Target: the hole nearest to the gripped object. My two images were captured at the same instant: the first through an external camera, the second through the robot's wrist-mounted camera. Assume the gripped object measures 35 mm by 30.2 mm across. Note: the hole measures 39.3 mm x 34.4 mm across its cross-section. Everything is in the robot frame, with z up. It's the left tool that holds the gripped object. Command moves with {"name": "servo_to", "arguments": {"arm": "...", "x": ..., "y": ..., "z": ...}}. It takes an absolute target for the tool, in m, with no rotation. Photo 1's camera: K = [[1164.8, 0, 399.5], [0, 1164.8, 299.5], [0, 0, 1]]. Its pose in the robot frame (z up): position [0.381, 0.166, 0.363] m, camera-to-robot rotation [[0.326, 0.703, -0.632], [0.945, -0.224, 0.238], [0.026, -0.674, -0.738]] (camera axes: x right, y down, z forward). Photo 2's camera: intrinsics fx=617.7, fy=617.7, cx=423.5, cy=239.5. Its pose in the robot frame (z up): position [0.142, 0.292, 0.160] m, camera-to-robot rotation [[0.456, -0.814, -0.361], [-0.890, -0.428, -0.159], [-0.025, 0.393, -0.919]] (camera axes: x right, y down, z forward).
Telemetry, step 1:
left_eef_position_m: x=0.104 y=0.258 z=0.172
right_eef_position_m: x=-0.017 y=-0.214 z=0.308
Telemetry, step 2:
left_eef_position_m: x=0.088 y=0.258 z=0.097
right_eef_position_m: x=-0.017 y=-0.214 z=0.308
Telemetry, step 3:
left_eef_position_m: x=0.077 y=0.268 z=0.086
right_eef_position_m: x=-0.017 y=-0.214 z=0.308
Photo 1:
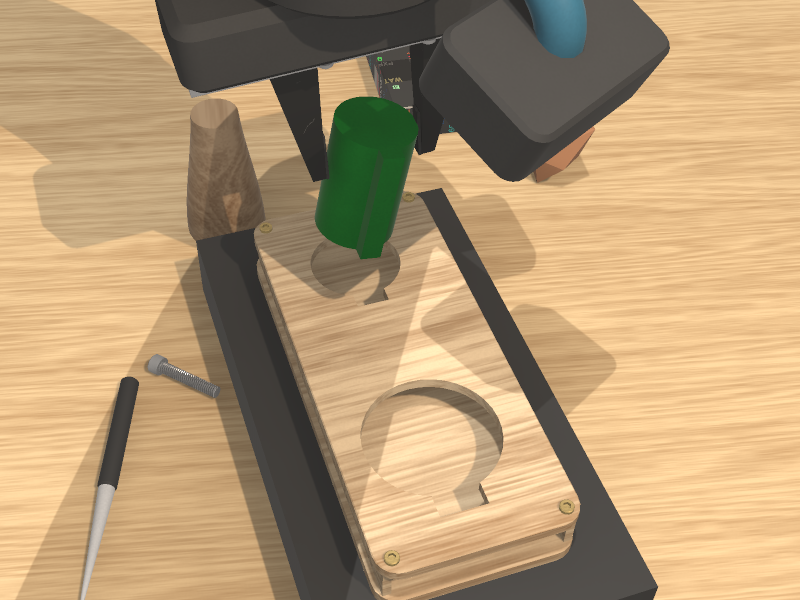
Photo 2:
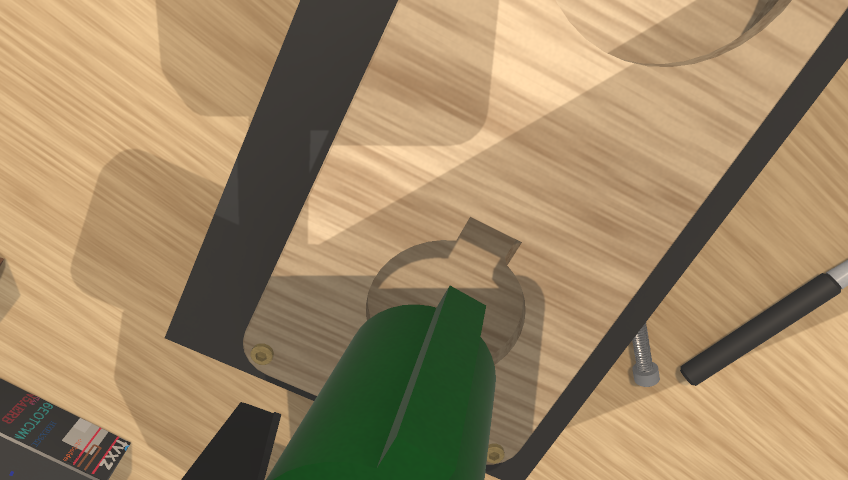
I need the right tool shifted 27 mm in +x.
{"name": "servo_to", "arguments": {"arm": "right", "x": 0.010, "y": -0.214, "z": 0.308}}
